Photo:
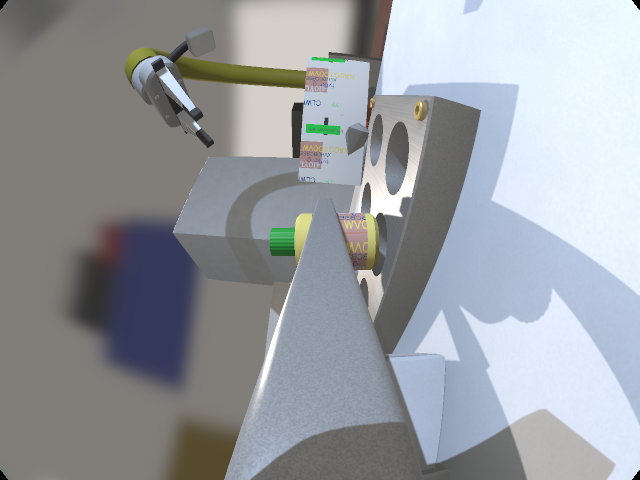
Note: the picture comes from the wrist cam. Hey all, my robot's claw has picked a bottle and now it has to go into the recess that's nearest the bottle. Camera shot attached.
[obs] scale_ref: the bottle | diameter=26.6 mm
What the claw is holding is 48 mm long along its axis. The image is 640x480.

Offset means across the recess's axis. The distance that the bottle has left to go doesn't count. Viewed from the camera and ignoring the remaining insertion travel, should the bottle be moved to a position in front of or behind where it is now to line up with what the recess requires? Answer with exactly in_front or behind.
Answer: behind
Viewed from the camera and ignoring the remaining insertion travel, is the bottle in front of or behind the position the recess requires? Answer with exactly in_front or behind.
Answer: in_front
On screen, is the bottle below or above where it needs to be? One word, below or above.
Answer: above
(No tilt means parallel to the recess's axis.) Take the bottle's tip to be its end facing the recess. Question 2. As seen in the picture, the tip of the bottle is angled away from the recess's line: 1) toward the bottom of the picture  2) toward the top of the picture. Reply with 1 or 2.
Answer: 2
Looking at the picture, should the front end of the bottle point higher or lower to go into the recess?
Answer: lower
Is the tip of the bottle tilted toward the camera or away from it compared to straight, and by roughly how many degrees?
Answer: Toward the camera, 2°
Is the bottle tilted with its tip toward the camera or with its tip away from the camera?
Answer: It's tilted 2° with its tip toward the camera.
